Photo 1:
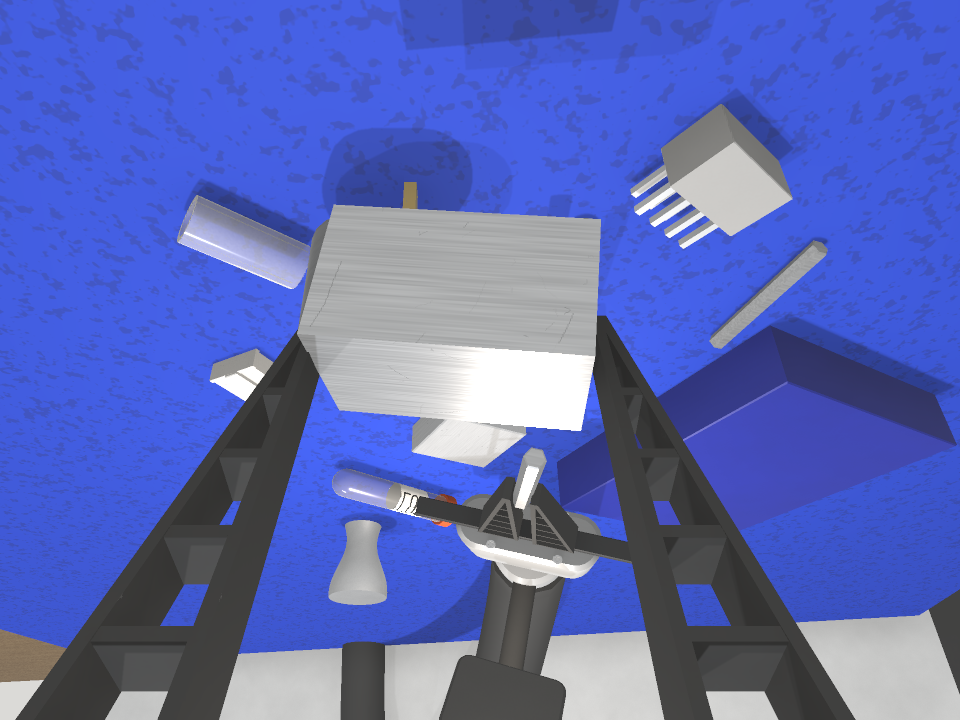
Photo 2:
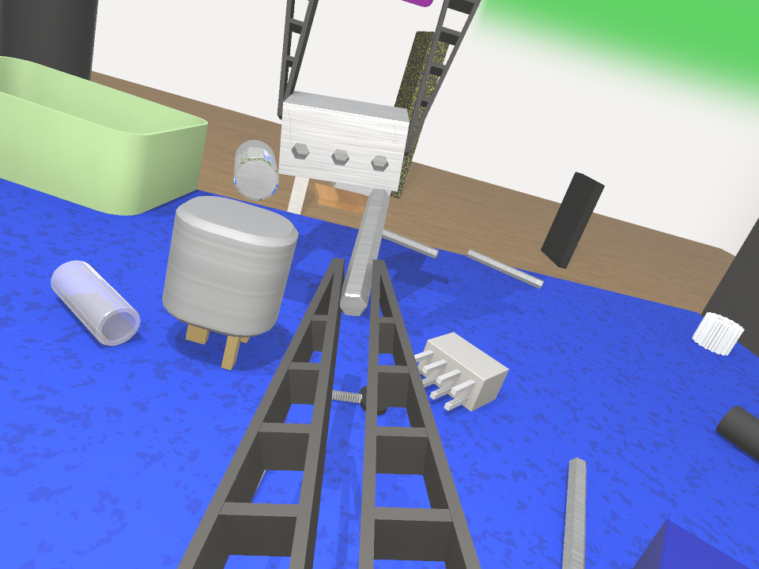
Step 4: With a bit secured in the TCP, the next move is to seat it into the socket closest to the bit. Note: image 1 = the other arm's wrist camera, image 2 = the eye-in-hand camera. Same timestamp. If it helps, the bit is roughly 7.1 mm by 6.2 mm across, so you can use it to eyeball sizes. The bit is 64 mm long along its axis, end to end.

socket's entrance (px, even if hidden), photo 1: (542,350)
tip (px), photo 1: (535,458)
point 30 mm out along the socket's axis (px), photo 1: (539,406)
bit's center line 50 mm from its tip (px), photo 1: (523,493)
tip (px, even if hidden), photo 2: (379,196)
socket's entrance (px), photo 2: (379,163)
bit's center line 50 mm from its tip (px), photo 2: (359,275)
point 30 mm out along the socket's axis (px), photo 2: (379,184)
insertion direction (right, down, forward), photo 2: [0.01, -0.46, 0.89]
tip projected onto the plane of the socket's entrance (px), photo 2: (380,153)
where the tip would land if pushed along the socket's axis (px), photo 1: (539,366)
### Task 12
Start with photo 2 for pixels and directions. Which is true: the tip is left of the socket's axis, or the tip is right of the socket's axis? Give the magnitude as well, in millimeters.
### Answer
right, 0.4 mm
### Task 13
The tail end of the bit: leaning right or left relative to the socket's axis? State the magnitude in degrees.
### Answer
left, 5 degrees
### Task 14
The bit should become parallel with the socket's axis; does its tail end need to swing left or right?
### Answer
right
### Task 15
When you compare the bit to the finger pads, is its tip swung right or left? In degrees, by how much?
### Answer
right, 5 degrees
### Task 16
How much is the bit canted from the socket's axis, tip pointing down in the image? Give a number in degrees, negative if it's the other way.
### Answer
-5
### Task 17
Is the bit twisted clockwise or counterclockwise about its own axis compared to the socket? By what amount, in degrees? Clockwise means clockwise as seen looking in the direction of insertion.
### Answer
counterclockwise, 6 degrees
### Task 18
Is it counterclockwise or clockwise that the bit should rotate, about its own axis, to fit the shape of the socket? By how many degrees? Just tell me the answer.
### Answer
clockwise, 6 degrees
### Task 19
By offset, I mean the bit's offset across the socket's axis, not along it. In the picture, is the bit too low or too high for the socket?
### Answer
It's too high in the picture.
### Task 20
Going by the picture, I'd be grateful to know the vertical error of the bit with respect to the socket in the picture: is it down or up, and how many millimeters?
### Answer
Up, 4.2 mm
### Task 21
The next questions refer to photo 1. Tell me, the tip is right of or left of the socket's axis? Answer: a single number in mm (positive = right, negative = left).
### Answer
-0.4
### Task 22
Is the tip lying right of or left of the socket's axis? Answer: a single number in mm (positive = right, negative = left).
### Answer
-0.4
